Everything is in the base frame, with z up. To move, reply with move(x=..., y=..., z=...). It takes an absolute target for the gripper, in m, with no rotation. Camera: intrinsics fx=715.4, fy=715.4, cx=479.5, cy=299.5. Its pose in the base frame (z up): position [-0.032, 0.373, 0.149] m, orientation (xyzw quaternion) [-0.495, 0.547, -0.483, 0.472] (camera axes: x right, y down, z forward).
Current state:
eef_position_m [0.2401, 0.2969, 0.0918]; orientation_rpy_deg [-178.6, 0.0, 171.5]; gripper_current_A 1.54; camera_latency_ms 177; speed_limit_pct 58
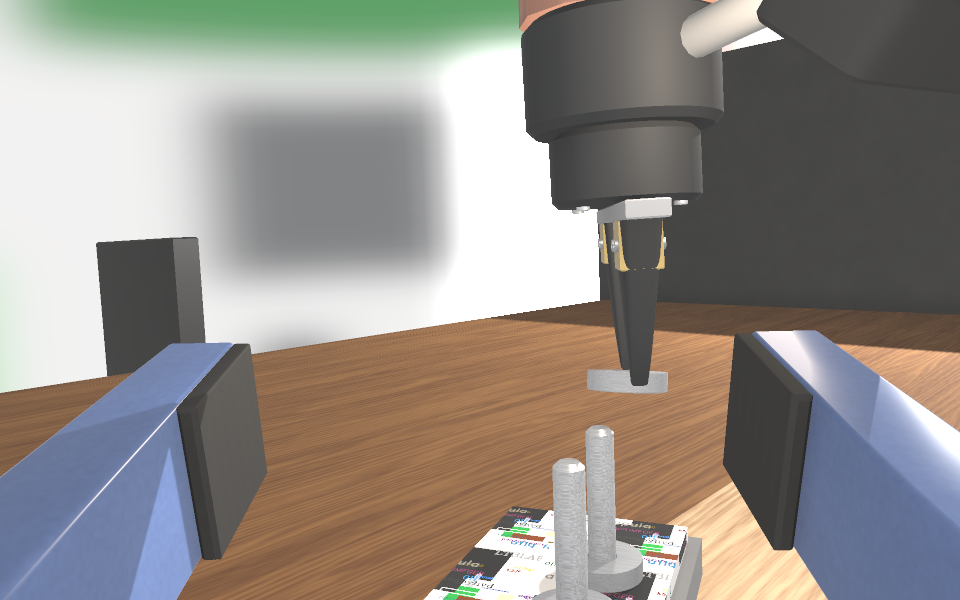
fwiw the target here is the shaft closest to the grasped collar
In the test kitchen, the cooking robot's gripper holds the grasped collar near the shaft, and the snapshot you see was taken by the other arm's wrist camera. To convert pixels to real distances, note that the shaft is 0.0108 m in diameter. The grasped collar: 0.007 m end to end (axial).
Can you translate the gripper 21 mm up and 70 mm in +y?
move(x=0.2401, y=0.3669, z=0.1128)
